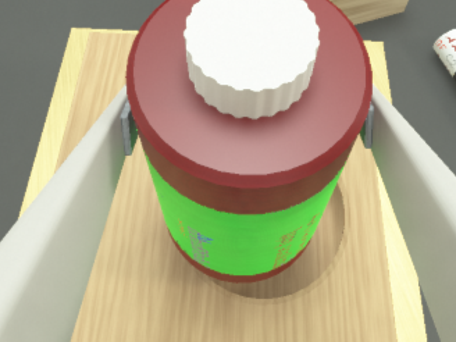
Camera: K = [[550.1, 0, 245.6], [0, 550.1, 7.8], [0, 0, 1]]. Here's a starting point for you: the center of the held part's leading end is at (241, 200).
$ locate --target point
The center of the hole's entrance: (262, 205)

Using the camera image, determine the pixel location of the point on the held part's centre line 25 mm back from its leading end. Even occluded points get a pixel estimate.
(243, 175)
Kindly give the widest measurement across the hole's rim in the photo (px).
170
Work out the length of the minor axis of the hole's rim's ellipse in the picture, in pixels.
165
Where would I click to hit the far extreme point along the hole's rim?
(270, 129)
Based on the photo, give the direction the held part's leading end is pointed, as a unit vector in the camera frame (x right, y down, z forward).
[-0.03, 0.60, 0.80]
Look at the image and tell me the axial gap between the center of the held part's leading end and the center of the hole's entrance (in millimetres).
9.1
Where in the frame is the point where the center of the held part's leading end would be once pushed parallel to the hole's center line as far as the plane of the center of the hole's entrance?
(240, 208)
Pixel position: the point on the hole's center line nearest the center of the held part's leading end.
(263, 197)
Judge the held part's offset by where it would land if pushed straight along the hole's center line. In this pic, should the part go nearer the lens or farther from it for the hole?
Farther
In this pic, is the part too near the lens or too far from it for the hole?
Too near
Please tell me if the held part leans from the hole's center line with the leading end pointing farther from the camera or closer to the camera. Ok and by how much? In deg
1° farther
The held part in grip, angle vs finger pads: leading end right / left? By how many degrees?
2° left
